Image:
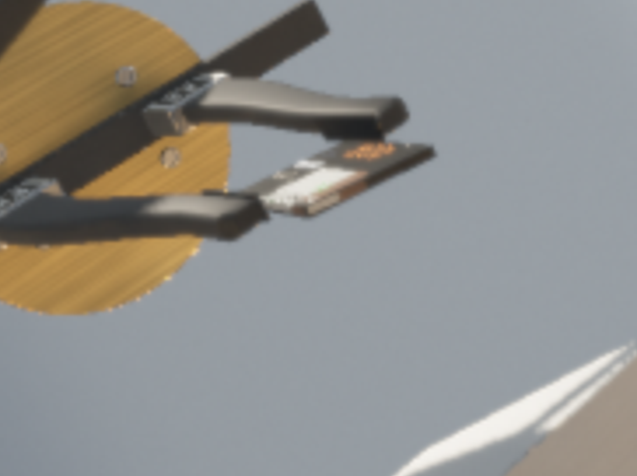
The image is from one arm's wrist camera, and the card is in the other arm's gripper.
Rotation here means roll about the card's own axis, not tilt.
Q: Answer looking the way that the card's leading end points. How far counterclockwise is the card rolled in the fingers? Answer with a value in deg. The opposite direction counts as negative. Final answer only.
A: 8

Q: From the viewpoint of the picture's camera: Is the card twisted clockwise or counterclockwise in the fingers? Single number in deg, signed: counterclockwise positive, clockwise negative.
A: -8

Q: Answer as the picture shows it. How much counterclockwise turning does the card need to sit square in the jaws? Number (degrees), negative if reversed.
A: 8
